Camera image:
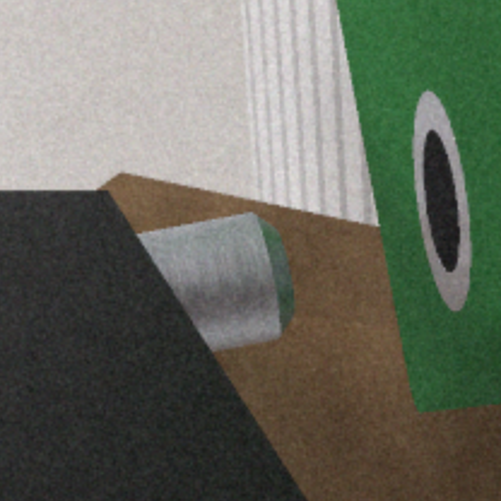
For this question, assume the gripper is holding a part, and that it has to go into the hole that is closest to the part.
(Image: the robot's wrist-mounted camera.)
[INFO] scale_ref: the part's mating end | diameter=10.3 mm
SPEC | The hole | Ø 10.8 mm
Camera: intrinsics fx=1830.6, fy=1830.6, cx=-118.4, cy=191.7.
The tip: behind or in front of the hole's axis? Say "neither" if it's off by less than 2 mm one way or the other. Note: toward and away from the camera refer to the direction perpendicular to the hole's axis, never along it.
behind

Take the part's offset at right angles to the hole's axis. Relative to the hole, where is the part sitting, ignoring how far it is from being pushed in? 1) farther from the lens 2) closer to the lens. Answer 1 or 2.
1
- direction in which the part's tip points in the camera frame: [0.98, -0.19, -0.07]
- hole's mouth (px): (441, 201)
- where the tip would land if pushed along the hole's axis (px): (424, 255)
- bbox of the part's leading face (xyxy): [272, 227, 295, 316]
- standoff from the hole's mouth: 11 mm
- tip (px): (283, 272)
